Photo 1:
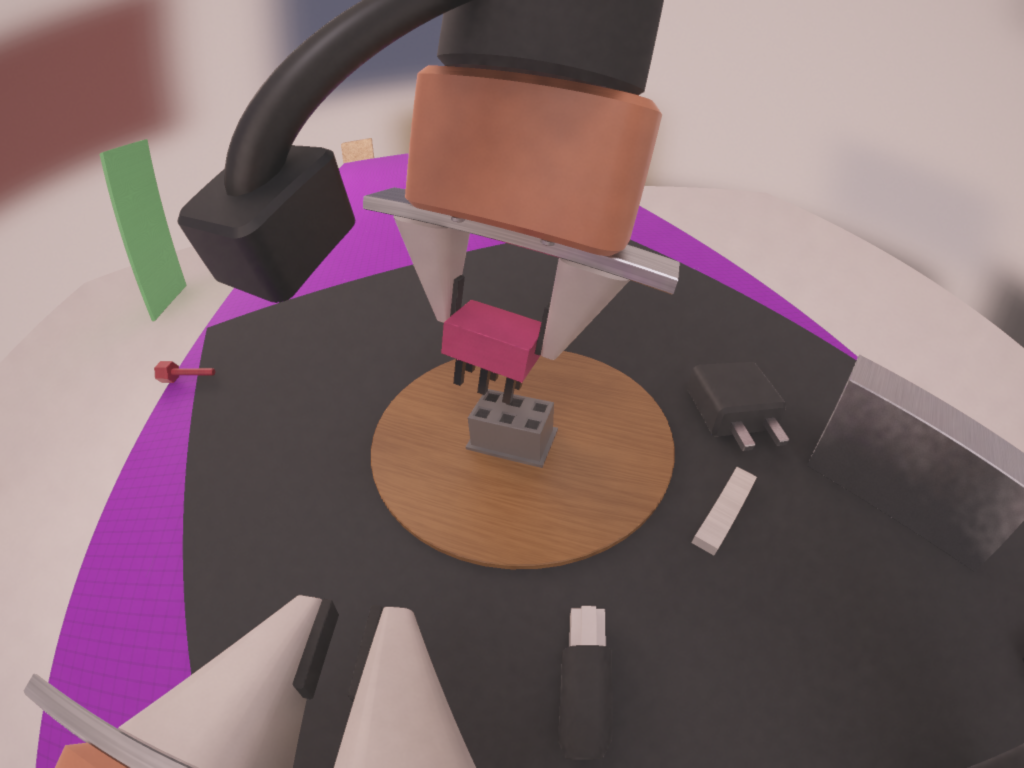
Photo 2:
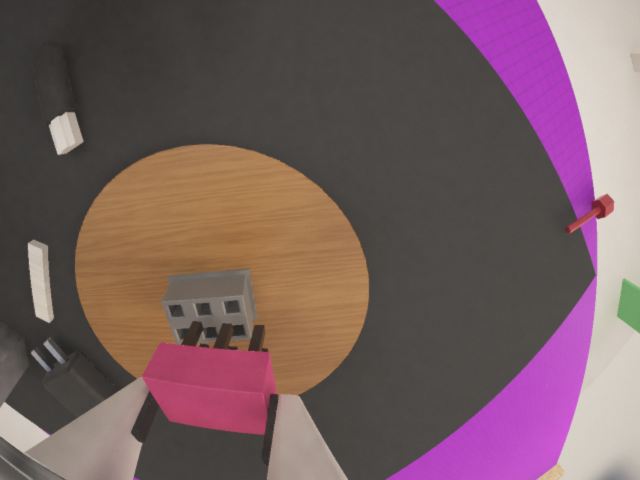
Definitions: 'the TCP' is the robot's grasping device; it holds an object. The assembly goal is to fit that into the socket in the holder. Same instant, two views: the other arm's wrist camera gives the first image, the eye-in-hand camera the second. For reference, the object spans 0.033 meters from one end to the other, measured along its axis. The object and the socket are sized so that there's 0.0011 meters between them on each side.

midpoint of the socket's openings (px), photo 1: [511, 409]
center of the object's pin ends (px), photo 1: [487, 385]
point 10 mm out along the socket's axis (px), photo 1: [510, 392]
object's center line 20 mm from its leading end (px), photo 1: [493, 348]
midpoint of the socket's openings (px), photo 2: [206, 322]
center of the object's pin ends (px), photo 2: [231, 338]
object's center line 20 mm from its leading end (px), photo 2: [217, 379]
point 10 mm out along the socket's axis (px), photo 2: [202, 337]
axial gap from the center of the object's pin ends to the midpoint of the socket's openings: 11 mm
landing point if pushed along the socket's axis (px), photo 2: [233, 321]
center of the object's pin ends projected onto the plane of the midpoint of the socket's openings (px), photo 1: [489, 403]
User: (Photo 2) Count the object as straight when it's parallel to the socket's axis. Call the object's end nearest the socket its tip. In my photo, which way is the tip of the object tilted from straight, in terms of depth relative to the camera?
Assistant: Toward the camera
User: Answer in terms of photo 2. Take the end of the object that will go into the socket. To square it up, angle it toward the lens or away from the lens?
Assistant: Away from the lens
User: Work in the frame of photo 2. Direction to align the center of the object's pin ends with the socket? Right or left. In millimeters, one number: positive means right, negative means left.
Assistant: -11
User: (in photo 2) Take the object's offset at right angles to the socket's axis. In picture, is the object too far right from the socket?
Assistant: Yes
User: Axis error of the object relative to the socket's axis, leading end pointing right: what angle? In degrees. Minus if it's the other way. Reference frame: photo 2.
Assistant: 7.5
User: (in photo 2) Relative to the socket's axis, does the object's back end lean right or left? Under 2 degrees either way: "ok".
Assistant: left
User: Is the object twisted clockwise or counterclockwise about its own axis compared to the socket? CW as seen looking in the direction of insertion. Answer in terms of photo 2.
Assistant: clockwise
